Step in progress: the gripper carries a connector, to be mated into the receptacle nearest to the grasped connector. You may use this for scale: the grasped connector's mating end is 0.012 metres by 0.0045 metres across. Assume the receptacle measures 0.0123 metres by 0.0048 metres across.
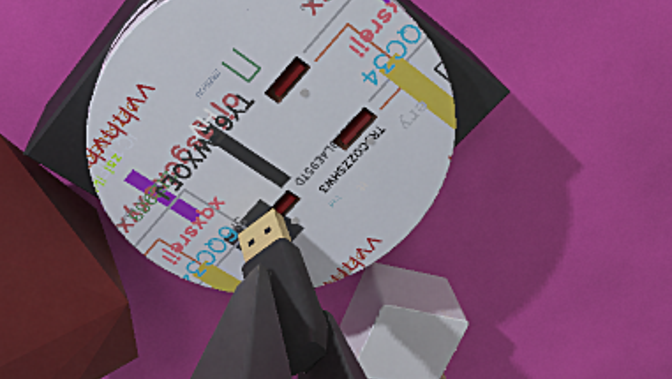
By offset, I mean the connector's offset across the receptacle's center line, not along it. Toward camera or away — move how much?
3.3 mm toward the camera.

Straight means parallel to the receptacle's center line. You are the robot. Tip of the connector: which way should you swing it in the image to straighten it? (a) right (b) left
a

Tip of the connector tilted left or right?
Left

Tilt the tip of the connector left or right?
Right

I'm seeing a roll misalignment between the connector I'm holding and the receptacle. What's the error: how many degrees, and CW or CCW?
12° CW

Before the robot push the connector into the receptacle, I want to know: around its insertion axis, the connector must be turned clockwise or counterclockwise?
Counterclockwise

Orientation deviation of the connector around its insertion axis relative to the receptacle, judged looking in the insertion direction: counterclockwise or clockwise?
clockwise

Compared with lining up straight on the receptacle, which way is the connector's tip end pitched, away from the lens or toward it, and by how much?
Toward the lens, 9°

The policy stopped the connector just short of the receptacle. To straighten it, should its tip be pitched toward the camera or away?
Its tip should be pitched away from the camera.

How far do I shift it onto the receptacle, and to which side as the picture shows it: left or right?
5.6 mm to the right

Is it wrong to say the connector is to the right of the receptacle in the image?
Yes

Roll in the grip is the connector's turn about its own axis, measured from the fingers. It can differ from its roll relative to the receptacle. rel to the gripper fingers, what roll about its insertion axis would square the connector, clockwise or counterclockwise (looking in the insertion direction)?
counterclockwise

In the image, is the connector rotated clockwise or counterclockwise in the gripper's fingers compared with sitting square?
clockwise
